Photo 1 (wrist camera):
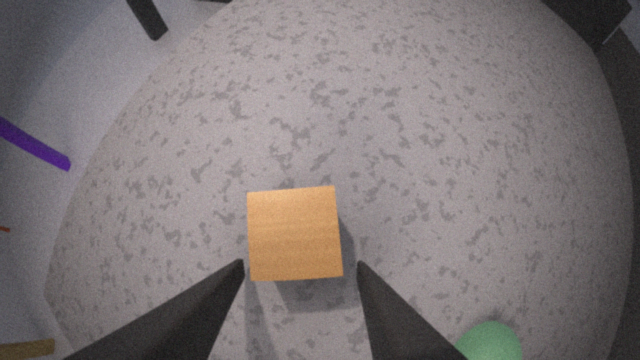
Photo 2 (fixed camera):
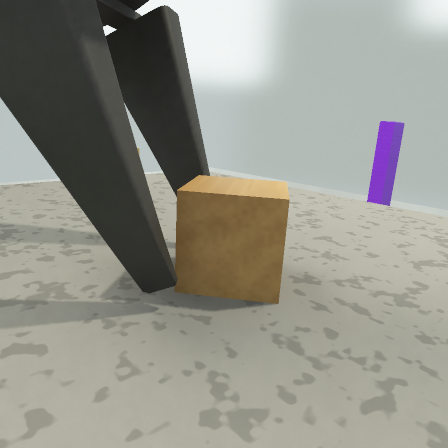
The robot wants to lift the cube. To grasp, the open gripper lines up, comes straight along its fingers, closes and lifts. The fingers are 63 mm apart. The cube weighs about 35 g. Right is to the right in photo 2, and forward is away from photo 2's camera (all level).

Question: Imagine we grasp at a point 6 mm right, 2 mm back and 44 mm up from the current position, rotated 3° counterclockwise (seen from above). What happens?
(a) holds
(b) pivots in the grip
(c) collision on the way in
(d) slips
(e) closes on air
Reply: e
